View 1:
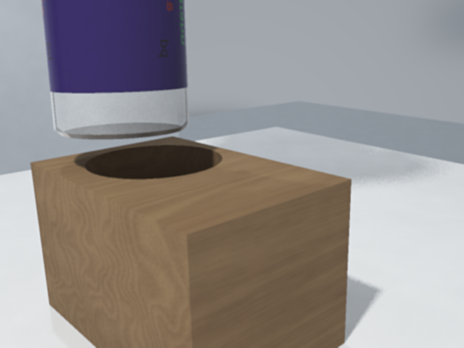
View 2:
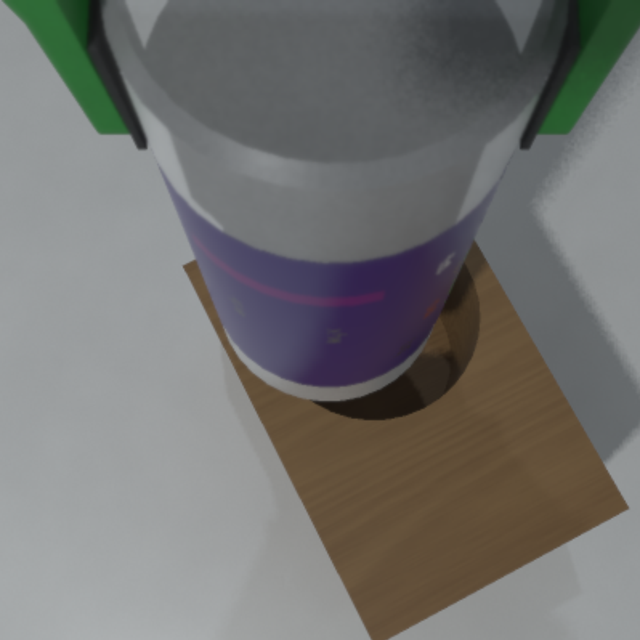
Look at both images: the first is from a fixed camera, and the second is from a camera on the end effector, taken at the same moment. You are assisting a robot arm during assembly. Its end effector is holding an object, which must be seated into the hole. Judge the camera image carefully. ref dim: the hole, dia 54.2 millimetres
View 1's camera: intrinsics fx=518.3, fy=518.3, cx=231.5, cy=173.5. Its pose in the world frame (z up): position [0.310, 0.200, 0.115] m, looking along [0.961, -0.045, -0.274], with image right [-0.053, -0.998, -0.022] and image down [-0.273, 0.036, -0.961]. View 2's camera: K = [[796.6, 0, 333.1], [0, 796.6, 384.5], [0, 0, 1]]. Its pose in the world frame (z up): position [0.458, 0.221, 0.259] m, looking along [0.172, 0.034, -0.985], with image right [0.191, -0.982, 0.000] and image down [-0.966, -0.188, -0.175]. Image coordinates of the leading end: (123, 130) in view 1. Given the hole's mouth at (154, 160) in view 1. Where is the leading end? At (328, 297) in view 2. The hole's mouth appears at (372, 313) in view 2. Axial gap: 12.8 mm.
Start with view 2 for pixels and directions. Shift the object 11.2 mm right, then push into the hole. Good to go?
Not yet. Tilt the object's tail end 3 deg closer to the camera, pivoting on its leading end. Then make that move, and push it straight in.
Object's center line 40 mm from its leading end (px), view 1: (116, 23)
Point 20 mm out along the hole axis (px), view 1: (151, 110)
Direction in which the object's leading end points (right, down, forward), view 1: [0.02, 0.98, 0.22]
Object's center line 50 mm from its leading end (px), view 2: (330, 201)
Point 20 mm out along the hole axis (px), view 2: (377, 290)
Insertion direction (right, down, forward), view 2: [0.00, 0.18, 0.98]
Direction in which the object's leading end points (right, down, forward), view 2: [-0.01, 0.23, 0.97]
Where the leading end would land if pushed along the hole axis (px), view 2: (328, 311)
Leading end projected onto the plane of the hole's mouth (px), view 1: (126, 162)
